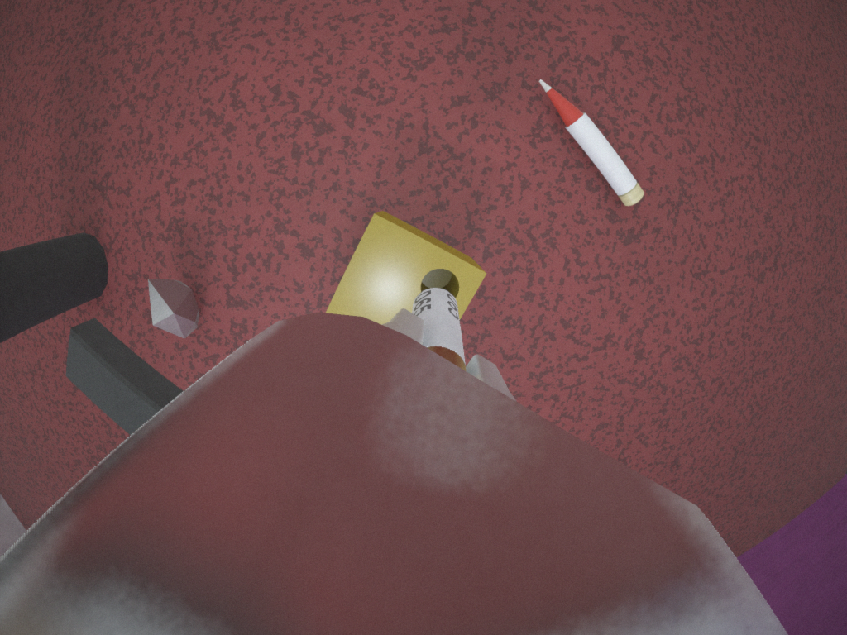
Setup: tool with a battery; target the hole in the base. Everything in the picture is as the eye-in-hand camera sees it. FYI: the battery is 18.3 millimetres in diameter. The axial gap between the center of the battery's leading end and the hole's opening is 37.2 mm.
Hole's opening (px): [440, 287]
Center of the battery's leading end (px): [435, 308]
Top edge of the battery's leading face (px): [435, 287]
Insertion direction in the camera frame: [-0.02, -0.30, 0.95]
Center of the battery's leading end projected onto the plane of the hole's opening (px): [430, 287]
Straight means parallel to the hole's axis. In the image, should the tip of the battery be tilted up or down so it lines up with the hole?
down
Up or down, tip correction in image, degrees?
Down 10°
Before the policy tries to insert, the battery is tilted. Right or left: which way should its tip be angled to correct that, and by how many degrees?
Left, 3 degrees
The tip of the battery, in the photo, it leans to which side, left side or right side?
right
